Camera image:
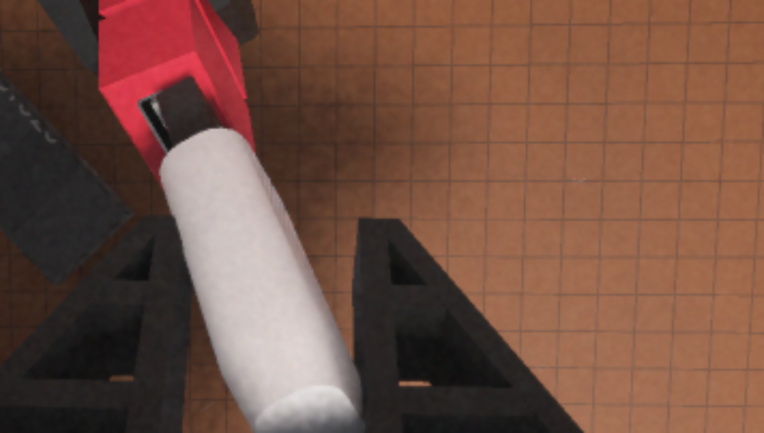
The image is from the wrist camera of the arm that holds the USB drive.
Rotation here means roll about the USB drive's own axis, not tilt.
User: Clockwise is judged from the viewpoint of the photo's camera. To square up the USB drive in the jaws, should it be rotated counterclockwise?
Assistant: no
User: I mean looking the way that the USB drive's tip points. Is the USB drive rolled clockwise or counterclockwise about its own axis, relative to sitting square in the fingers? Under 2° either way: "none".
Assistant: counterclockwise
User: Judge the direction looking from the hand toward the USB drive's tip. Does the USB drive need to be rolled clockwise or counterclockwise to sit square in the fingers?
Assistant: clockwise
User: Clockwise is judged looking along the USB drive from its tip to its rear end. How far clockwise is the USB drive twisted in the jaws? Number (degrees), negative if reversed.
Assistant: +24
